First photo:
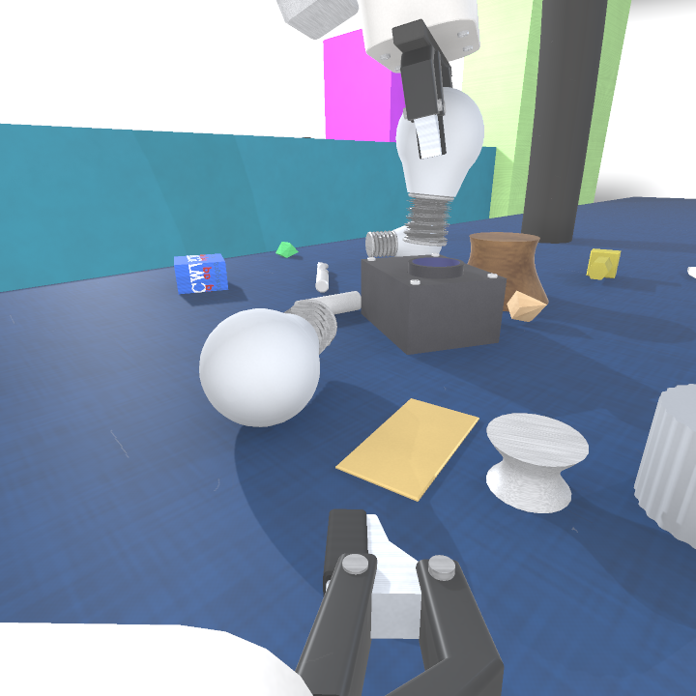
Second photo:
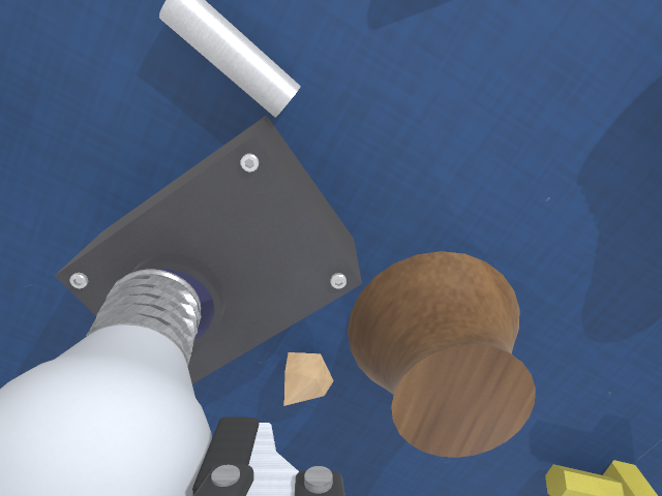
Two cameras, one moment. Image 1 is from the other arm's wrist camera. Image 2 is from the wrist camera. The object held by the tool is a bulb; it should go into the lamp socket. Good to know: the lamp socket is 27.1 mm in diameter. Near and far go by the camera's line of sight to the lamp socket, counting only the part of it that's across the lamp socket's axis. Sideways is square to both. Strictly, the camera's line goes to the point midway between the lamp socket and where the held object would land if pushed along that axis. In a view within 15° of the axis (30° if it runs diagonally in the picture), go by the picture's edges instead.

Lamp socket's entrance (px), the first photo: [436, 261]
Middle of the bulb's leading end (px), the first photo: [424, 243]
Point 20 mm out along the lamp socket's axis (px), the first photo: [438, 225]
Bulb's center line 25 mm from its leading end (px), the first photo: [430, 196]
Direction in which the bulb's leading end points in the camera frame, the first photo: [-0.09, 0.93, 0.34]
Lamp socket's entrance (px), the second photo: [170, 307]
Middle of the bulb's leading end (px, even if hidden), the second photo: [156, 305]
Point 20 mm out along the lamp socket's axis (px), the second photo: [150, 345]
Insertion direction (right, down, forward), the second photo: [-0.03, -0.41, 0.91]
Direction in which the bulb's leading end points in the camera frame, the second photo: [-0.09, -0.48, 0.87]
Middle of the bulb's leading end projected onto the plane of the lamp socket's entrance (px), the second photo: [167, 287]
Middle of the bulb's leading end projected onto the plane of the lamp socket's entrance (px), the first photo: [423, 261]
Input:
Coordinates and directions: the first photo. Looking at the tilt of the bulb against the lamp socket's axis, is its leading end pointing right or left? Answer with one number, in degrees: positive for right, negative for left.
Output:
-5
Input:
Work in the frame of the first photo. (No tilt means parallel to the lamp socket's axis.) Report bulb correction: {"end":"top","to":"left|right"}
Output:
{"end":"top","to":"left"}
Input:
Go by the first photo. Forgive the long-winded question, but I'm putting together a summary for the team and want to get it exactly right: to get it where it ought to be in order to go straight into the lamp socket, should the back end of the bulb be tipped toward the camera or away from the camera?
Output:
Toward
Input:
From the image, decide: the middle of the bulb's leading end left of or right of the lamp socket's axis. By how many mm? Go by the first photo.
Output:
7.2 mm left
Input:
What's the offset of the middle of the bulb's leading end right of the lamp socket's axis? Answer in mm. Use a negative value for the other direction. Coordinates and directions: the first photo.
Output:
-7.2
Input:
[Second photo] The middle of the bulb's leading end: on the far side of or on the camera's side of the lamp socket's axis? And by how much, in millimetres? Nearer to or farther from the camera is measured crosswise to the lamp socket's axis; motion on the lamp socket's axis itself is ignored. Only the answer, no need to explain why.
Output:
6.0 mm to the camera's side
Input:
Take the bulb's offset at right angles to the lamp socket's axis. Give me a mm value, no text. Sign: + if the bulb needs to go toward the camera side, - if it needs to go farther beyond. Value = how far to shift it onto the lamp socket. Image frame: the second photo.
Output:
-6.0
